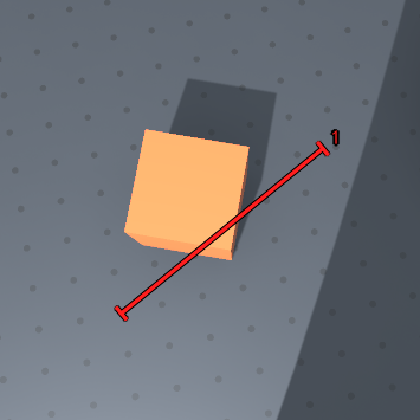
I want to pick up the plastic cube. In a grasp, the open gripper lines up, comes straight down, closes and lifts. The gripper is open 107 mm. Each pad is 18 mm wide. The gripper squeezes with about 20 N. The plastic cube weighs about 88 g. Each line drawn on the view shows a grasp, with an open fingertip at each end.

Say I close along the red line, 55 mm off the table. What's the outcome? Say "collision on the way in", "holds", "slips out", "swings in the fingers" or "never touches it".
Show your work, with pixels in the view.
Open fingertips: (121, 313) and (322, 148)
Way in: clear.
Between the pads: nothing. They close 9 mm short of it.
Answer: never touches it
